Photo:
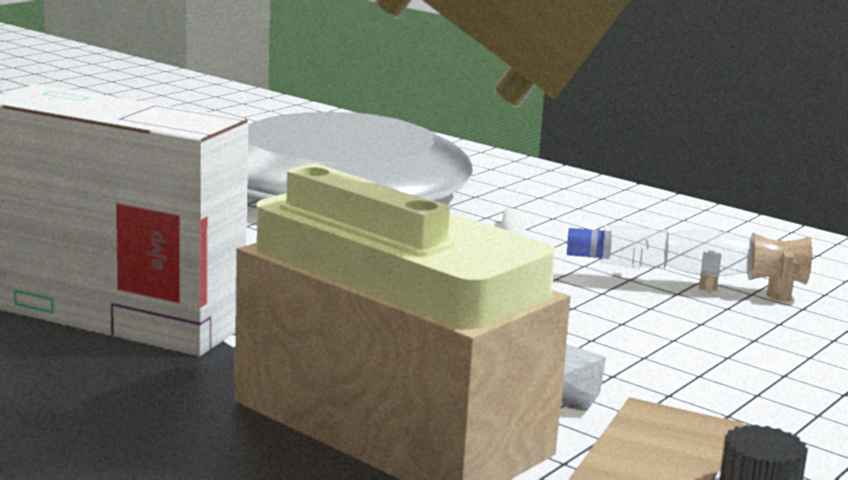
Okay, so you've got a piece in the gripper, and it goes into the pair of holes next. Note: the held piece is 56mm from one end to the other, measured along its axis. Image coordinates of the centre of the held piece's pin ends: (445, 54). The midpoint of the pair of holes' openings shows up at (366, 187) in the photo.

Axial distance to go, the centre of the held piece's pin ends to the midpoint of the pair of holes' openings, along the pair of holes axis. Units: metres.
0.0397 m

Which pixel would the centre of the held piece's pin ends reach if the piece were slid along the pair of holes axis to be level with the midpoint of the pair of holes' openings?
(437, 186)

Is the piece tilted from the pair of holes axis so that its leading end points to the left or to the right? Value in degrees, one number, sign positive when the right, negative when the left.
-32

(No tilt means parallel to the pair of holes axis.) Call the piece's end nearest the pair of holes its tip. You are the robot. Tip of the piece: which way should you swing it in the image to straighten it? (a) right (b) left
a

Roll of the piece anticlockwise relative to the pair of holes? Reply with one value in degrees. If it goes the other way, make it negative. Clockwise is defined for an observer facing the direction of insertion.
30

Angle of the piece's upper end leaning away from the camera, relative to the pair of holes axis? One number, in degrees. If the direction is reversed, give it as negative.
1

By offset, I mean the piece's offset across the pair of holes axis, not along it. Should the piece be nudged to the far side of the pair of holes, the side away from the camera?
No

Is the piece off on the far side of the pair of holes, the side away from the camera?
Yes
